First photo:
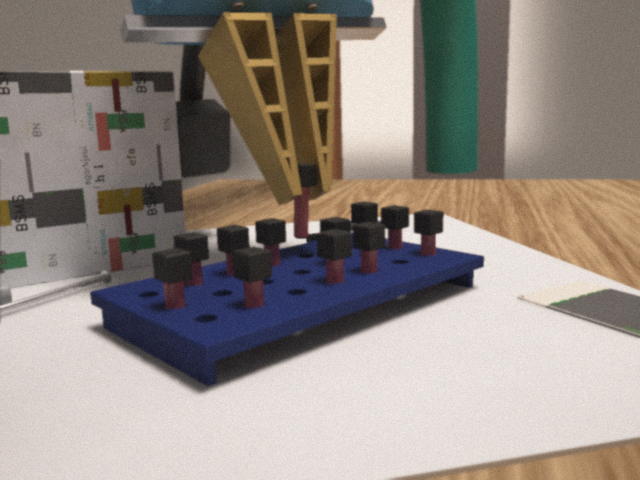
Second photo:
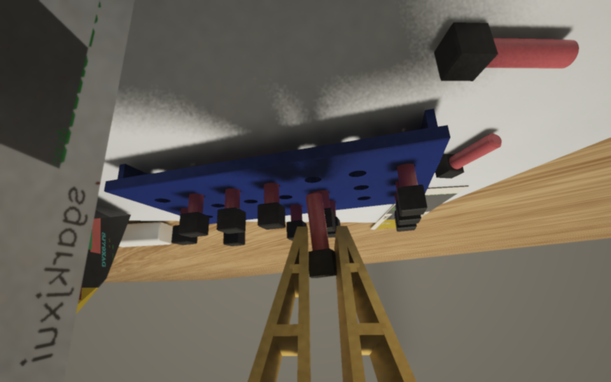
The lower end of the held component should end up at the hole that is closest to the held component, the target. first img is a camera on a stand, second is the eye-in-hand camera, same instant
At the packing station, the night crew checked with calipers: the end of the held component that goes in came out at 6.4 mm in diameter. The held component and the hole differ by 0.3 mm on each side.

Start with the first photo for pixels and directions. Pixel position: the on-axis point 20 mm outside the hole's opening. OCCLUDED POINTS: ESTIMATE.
(304, 209)

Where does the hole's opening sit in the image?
(305, 255)

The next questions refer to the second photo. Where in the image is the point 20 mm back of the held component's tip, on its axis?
(320, 244)

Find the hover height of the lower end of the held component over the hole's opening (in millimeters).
7.0

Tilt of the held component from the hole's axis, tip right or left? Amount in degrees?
4 degrees left

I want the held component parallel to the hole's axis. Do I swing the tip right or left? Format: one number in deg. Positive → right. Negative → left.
4

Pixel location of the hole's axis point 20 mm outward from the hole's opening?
(315, 228)

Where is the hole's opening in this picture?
(312, 180)

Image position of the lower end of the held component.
(313, 193)

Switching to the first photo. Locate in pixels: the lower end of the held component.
(300, 238)

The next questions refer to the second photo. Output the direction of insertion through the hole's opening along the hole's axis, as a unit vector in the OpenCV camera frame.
[-0.05, -0.95, 0.31]

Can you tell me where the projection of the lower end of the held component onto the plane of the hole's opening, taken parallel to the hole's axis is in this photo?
(312, 176)

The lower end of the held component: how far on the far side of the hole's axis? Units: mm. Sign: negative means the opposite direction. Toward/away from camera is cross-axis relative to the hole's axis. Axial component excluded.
-3.9

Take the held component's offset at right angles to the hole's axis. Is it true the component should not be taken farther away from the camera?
No

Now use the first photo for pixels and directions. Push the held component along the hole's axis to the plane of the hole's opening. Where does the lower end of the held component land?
(301, 254)

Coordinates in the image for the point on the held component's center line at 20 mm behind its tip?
(301, 191)
